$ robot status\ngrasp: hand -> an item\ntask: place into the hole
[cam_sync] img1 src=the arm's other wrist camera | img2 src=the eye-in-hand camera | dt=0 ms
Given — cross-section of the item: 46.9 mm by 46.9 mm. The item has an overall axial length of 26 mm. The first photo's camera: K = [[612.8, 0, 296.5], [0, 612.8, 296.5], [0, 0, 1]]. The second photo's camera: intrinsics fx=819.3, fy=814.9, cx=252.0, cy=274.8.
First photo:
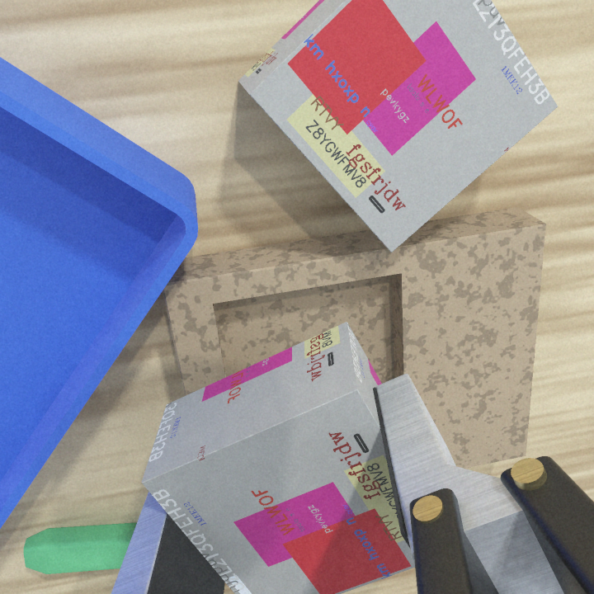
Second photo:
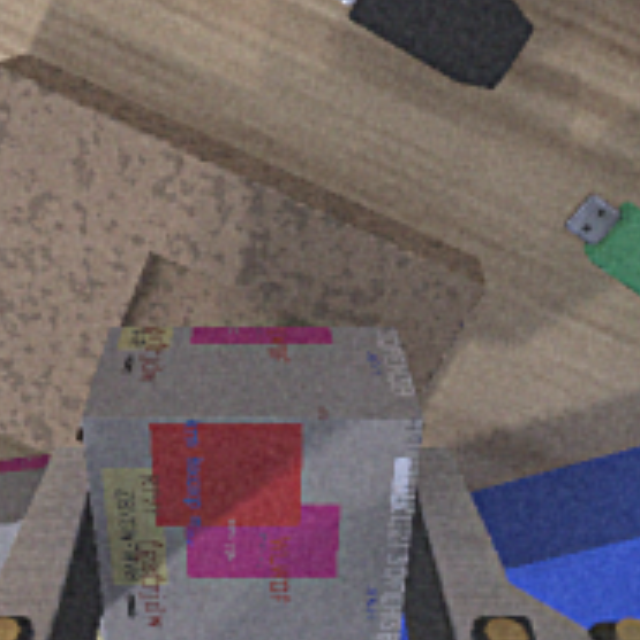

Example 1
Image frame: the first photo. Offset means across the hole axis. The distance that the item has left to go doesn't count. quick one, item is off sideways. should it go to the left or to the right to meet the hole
to the right

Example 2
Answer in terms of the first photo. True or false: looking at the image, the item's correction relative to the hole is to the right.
True

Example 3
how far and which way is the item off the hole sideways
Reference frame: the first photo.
9 mm left

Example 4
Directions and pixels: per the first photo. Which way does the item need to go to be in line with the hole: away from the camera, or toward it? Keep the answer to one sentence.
It needs to go toward the camera.

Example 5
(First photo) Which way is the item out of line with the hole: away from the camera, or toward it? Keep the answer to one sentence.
It is out of line away from the camera.

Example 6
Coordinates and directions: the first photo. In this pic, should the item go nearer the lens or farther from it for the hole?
Nearer

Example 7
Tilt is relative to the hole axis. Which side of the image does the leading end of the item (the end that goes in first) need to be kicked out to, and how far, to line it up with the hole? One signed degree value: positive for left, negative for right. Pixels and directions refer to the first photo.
9.7°

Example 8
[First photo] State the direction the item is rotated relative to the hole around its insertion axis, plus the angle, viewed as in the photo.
counterclockwise, 22.5°

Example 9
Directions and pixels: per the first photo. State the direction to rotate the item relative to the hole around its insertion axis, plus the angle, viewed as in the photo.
clockwise, 22.5°

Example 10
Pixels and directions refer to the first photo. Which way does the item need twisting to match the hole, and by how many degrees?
Clockwise, 22.5°
